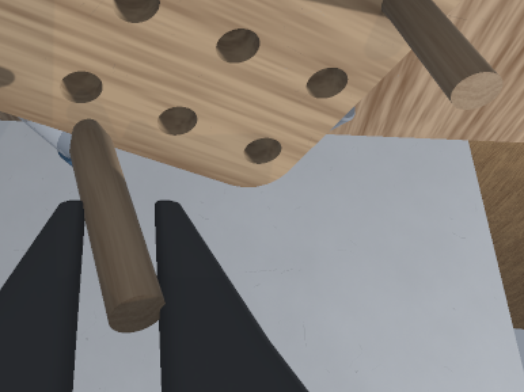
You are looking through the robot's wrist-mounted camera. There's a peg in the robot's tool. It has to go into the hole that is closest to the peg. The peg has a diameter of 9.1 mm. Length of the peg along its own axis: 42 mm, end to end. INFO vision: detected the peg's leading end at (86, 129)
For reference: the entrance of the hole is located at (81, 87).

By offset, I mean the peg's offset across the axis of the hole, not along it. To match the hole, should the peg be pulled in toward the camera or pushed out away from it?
Pulled in
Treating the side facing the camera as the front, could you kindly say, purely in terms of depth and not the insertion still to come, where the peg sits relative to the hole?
Behind it
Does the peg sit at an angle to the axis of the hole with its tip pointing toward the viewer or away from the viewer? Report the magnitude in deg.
5 degrees away
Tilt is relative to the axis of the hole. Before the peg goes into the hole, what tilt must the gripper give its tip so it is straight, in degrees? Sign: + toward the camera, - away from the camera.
+5°
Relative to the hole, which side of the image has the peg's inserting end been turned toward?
Left
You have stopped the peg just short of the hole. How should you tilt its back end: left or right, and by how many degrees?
Left, 10°
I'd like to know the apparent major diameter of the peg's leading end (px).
29
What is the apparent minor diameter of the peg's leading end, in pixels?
21
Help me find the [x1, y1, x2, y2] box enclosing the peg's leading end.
[72, 118, 100, 140]
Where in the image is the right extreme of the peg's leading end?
(100, 127)
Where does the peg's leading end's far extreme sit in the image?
(86, 140)
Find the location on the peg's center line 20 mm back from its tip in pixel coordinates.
(106, 203)
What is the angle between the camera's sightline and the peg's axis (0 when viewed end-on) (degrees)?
43
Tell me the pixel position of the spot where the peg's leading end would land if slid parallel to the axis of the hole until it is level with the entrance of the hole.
(86, 89)
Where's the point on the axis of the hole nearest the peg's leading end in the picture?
(80, 127)
